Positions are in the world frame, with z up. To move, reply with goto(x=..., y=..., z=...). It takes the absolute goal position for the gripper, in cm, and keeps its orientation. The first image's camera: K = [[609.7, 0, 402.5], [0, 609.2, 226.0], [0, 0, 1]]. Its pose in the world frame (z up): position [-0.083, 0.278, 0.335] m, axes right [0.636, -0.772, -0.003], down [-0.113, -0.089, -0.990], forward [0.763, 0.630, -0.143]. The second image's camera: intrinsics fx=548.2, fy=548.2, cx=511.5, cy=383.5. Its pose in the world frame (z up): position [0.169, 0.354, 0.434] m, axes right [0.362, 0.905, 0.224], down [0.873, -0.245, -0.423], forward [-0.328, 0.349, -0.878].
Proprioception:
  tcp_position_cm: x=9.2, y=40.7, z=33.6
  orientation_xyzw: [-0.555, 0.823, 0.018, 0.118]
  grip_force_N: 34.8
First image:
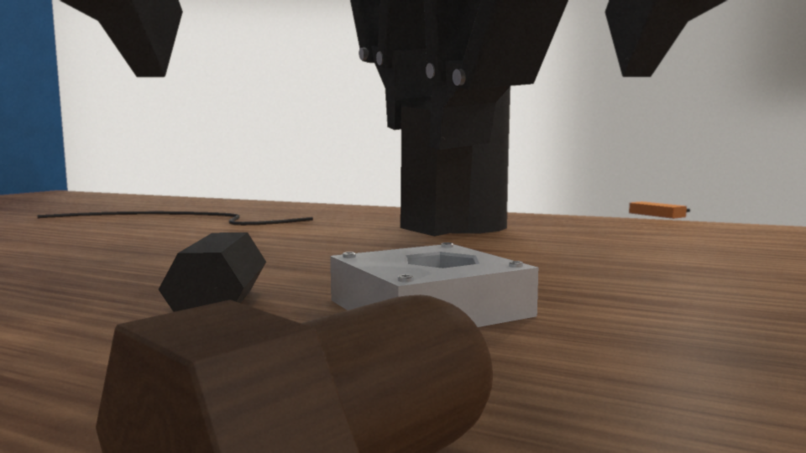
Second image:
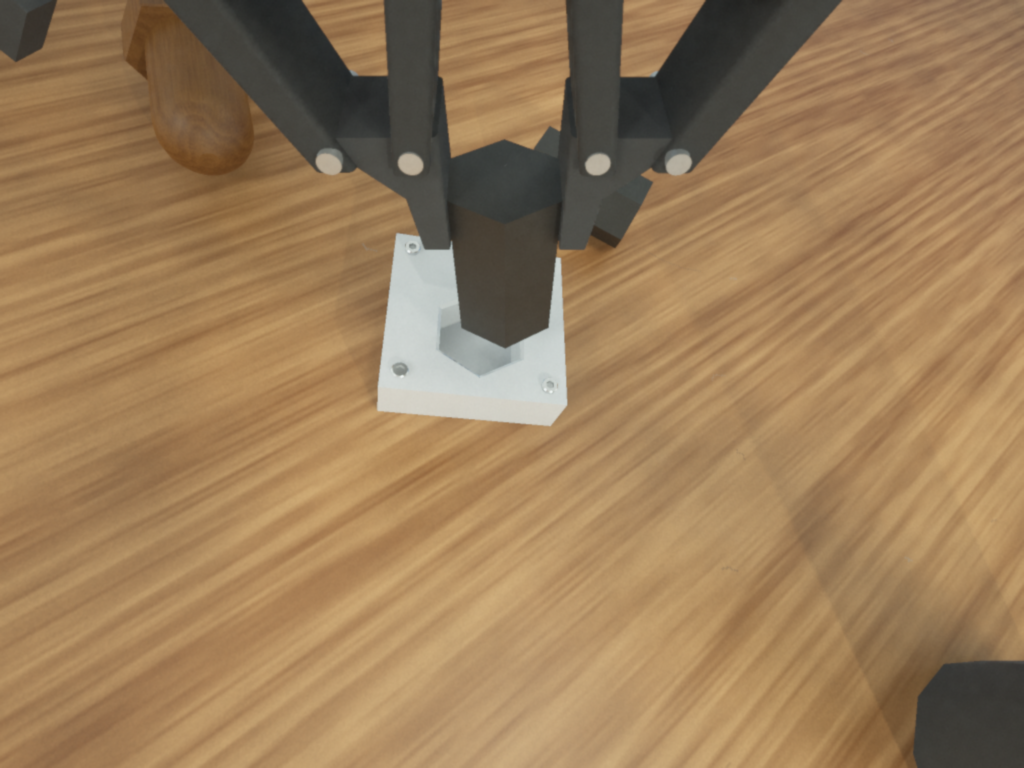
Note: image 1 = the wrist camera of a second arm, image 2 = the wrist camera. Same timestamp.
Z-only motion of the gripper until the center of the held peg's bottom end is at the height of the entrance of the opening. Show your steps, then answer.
Now at x=9.2, y=40.7, z=33.6
Move by x=0.0, y=0.0, z=-1.4
x: 9.2 + 0.0 = 9.2
y: 40.7 + 0.0 = 40.7
z: 33.6 - 1.4 = 32.2
Answer: goto(x=9.2, y=40.7, z=32.2)
